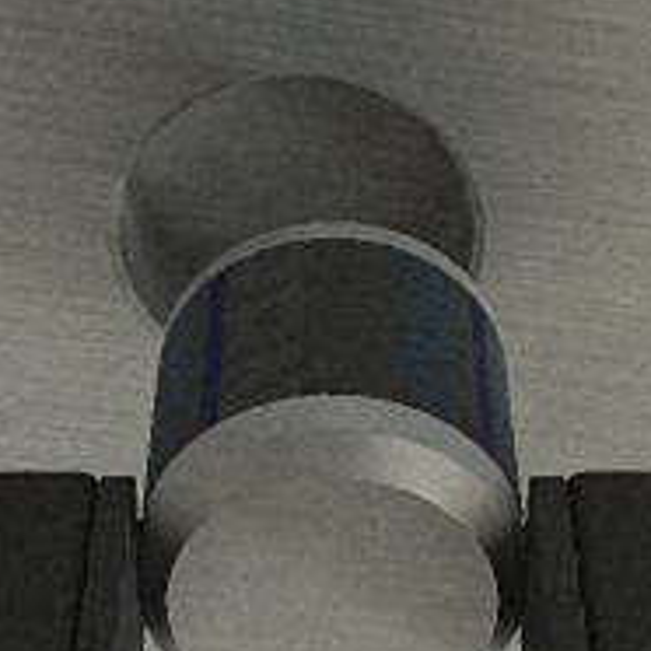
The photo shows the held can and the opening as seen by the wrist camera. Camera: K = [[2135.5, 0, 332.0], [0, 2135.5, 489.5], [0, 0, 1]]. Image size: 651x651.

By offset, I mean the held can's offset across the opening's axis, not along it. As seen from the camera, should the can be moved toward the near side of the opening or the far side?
near
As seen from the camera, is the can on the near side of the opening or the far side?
far
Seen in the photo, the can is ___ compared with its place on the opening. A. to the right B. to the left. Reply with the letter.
A
